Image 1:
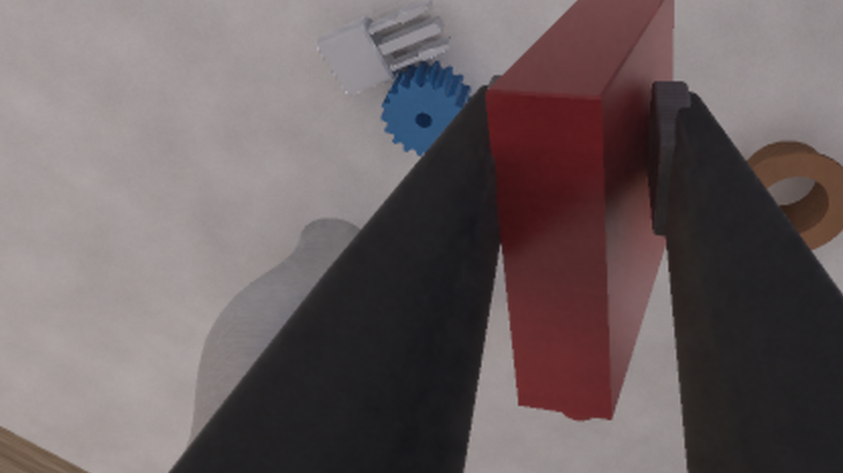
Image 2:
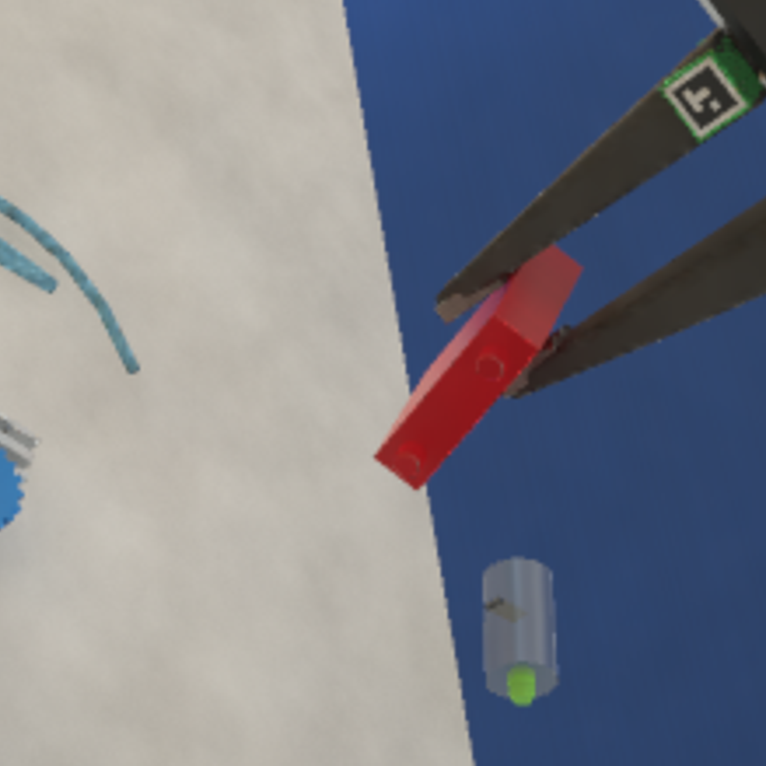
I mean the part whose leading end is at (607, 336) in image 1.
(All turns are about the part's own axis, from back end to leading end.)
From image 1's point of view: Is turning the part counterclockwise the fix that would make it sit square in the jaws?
Yes

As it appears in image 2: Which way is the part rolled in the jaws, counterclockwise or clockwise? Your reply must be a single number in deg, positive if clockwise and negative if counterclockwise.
-13.7
